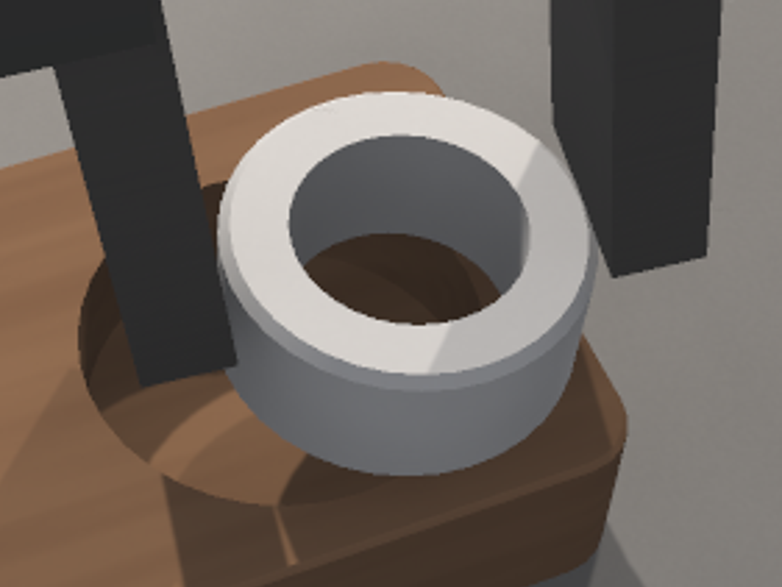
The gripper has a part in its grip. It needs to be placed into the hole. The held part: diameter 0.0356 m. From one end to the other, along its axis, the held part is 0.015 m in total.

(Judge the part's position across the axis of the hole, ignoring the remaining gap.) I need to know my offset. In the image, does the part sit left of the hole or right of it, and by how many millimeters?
Right of it, 11.1 mm

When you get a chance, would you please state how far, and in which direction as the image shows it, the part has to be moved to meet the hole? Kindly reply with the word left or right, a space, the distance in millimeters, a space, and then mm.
left 11.1 mm

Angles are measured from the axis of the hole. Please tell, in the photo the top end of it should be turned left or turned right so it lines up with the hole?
left

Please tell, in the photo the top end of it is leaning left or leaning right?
right

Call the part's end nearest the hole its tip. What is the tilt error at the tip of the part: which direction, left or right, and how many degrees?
Left, 2.1°

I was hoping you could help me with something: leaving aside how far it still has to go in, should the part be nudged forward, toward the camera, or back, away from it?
forward
